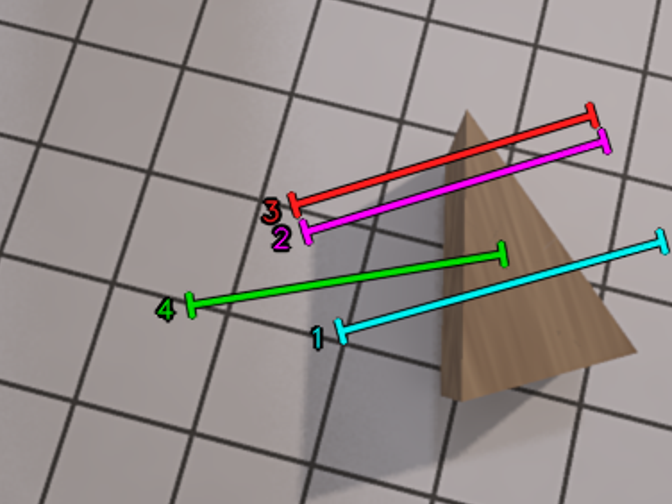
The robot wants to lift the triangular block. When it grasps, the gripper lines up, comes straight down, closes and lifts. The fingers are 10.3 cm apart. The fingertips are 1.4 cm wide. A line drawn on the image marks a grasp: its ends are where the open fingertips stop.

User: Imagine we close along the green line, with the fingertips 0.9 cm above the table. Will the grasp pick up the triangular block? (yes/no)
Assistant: no
